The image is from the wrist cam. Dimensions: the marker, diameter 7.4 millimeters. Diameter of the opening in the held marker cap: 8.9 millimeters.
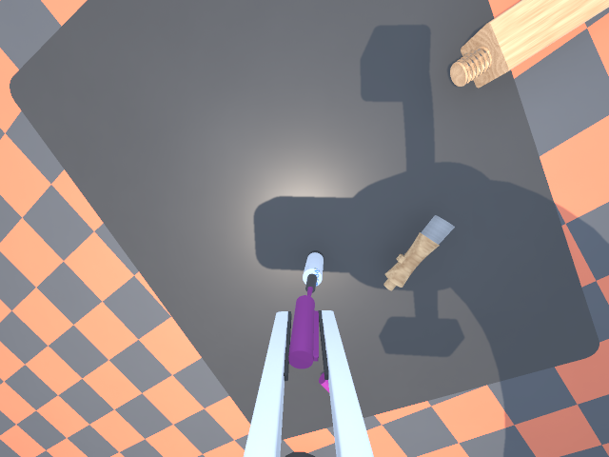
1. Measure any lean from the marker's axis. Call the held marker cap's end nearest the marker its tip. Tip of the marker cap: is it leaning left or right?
Left.
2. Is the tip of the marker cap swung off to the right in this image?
No.
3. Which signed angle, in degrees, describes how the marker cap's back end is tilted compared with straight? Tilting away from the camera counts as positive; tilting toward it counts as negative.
+6°
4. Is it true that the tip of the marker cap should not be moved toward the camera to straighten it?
Yes
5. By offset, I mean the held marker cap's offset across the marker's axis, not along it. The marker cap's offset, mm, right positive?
-2 mm
